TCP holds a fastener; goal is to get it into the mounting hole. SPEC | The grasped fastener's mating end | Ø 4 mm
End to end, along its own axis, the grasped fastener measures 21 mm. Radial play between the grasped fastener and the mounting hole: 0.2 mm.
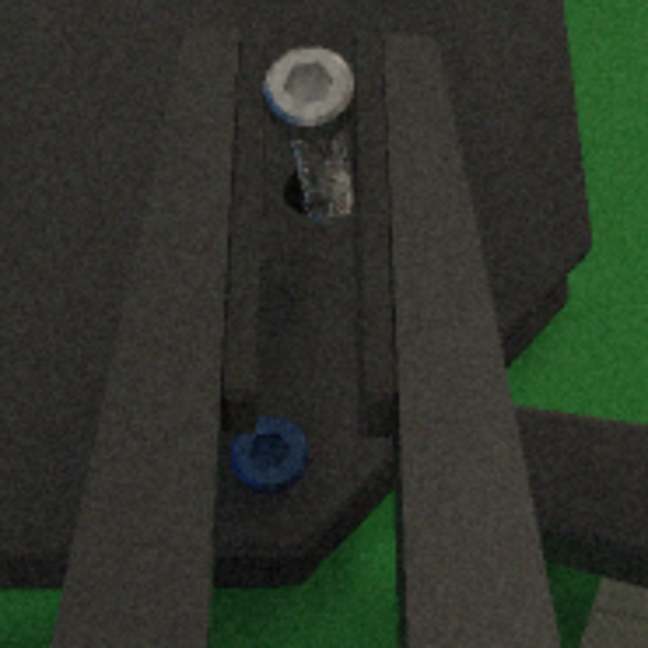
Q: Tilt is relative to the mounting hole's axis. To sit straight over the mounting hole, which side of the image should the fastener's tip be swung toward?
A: Left
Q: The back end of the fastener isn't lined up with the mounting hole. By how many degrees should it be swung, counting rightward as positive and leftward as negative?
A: +6°
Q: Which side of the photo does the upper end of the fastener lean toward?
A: The left.
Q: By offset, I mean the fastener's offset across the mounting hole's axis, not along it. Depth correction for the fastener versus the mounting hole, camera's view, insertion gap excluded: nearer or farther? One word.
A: farther
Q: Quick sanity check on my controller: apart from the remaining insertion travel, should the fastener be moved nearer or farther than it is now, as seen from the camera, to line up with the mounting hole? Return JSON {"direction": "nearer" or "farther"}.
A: {"direction": "farther"}
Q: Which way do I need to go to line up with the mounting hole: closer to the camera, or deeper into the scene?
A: Deeper into the scene.
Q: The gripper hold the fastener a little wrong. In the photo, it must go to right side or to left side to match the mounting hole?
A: Left side
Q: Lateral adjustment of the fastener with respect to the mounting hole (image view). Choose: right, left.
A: Left
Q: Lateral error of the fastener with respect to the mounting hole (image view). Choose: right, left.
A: Right
